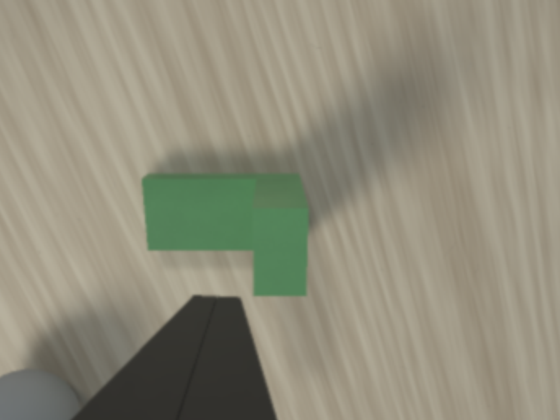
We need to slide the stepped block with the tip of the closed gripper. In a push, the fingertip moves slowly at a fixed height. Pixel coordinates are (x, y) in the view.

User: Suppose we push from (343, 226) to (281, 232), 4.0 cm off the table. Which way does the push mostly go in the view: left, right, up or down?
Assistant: left

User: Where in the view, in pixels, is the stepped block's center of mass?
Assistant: (251, 222)

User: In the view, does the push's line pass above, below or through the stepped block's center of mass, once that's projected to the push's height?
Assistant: Through it

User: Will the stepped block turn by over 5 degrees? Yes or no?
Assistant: No
